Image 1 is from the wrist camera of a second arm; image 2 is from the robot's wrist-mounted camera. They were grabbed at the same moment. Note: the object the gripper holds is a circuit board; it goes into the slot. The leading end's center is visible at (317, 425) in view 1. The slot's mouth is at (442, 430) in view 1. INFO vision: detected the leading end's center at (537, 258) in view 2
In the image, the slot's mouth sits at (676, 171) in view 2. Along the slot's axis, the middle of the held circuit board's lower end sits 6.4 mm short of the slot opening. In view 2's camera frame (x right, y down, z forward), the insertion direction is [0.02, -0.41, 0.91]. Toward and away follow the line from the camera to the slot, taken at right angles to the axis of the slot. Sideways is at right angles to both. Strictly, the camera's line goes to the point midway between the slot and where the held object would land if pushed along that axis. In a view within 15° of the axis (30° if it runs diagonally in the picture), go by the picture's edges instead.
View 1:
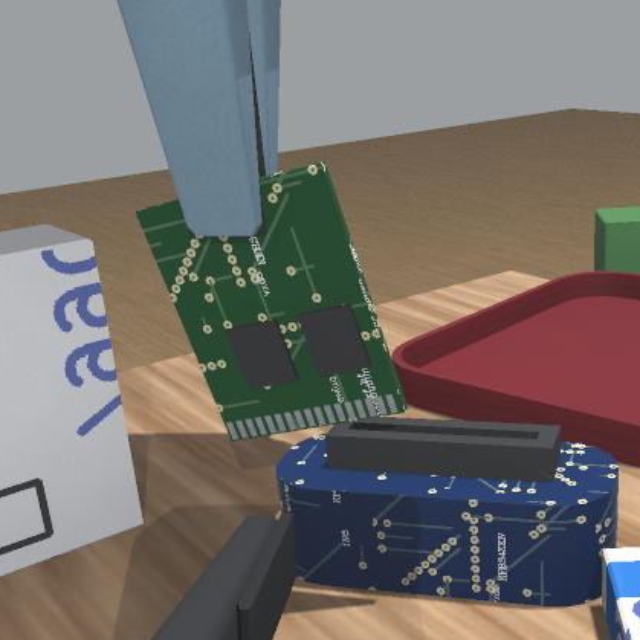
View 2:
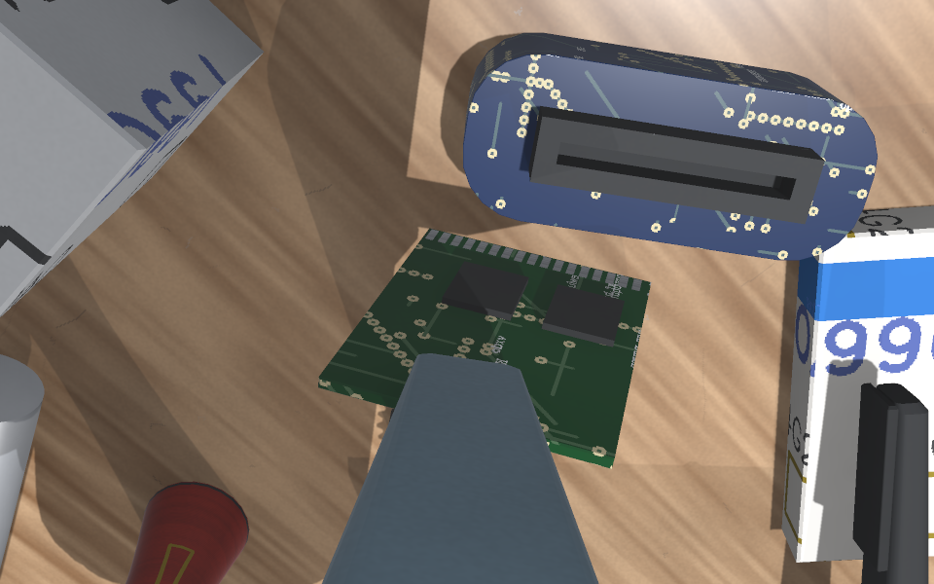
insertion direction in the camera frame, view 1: [0.05, 0.92, 0.38]
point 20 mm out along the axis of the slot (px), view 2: (702, 214)
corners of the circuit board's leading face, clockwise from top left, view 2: (429, 227), (651, 281), (649, 290), (428, 236)
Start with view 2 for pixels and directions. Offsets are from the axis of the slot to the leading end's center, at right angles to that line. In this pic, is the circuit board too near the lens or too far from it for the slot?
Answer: Too far
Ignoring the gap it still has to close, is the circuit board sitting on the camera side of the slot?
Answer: No
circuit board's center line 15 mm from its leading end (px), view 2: (517, 303)
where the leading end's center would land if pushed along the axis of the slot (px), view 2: (535, 243)
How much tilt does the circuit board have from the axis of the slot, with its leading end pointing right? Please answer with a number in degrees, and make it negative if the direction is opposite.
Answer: 14
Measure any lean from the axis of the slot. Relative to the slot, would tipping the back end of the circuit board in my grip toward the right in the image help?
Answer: Yes
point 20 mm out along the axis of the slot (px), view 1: (437, 331)
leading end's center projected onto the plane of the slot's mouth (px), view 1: (320, 458)
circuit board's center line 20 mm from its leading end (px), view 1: (279, 325)
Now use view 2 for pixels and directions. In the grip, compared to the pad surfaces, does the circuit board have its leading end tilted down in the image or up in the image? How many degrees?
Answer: up, 5 degrees
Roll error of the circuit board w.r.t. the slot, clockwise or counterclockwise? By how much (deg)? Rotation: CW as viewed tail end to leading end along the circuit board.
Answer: 0 degrees
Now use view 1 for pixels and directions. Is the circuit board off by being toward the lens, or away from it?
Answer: Toward the lens, 8 mm.
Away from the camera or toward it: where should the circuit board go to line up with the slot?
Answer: Away from it
